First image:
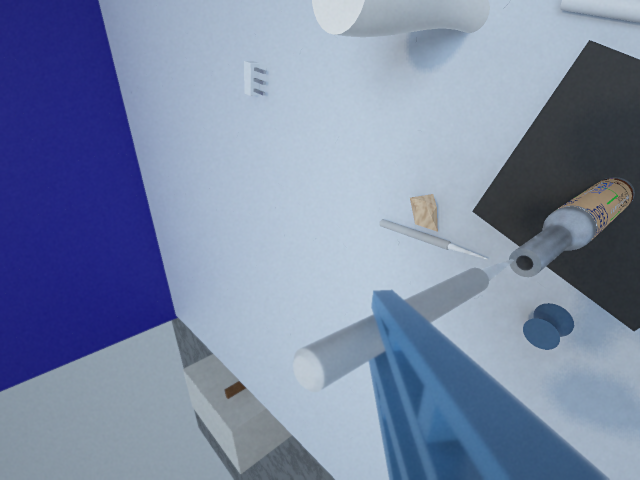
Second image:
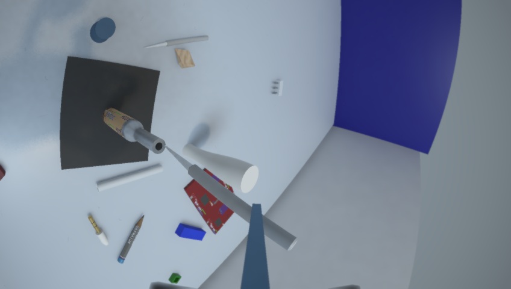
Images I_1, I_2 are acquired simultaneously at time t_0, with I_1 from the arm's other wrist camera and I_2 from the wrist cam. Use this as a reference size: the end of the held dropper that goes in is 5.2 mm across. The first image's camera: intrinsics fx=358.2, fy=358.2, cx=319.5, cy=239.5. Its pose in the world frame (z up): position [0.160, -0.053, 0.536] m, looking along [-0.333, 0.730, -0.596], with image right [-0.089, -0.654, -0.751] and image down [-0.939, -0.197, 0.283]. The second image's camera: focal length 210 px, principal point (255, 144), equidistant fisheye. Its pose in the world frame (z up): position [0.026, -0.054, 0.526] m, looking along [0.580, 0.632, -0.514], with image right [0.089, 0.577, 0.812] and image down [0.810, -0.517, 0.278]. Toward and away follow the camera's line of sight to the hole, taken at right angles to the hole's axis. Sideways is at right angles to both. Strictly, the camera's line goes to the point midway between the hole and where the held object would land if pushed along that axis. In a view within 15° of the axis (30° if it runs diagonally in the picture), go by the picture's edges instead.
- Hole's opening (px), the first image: (524, 263)
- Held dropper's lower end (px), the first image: (512, 260)
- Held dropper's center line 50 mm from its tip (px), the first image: (452, 292)
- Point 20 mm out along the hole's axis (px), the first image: (500, 281)
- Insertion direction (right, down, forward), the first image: [0.75, -0.28, 0.60]
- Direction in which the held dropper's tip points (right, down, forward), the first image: [0.71, -0.14, 0.69]
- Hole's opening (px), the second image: (159, 146)
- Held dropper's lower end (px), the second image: (164, 145)
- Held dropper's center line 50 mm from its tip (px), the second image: (210, 184)
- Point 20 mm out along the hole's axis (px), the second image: (174, 155)
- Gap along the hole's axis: 1.8 mm
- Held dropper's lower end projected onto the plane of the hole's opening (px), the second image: (163, 144)
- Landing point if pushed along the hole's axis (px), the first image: (514, 258)
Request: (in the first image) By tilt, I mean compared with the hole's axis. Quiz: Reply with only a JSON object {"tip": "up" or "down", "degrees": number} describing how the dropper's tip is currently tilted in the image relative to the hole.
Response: {"tip": "down", "degrees": 9.8}
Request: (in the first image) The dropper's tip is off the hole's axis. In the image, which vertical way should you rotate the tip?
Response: Up
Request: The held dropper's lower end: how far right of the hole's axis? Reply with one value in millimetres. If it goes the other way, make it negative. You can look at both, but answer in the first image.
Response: -3.7
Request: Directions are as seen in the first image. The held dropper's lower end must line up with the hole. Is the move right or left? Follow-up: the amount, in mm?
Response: Right, 3.7 mm
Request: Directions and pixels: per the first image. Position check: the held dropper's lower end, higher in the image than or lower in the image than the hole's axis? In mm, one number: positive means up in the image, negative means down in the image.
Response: 0.3
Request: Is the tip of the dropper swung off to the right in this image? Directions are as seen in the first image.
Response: No.
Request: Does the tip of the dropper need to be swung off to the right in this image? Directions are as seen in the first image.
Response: Yes.
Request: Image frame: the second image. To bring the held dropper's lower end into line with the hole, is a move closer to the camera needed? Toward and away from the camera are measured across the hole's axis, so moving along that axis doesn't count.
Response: Yes
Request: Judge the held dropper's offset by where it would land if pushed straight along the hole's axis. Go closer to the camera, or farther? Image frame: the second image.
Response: Closer.
